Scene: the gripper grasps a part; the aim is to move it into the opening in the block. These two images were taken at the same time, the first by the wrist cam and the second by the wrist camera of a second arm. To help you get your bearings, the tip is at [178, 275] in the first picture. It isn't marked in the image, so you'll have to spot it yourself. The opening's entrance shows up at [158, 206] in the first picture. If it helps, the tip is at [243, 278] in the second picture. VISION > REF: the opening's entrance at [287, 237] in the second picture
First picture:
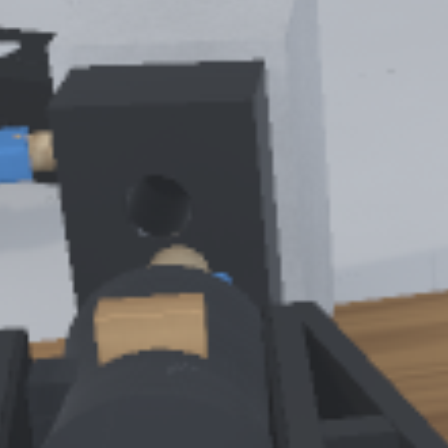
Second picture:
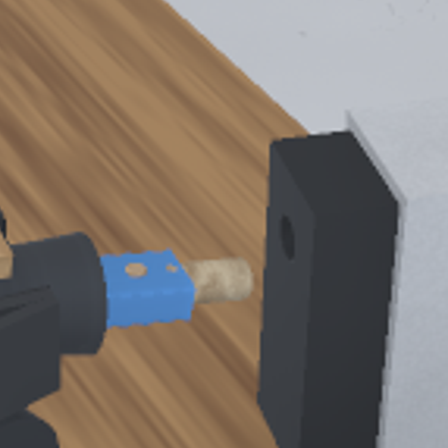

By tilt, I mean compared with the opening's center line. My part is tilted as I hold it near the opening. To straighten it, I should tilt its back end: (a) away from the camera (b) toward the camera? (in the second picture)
a

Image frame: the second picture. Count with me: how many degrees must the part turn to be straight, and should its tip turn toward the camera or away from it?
10 degrees, toward the camera.

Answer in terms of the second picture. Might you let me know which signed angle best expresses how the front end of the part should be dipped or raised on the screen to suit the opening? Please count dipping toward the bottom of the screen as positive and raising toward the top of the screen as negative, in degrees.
-2°
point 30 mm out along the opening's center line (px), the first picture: [100, 366]
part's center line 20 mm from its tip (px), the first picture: [171, 353]
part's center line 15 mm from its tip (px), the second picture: [140, 288]
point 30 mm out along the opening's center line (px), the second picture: [69, 268]
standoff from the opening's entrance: 6.8 mm
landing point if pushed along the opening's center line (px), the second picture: [291, 271]
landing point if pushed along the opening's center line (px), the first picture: [188, 244]

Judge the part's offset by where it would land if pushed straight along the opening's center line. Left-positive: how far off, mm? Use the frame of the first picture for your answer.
-3.7 mm

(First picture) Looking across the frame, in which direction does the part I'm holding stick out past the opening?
To the right.
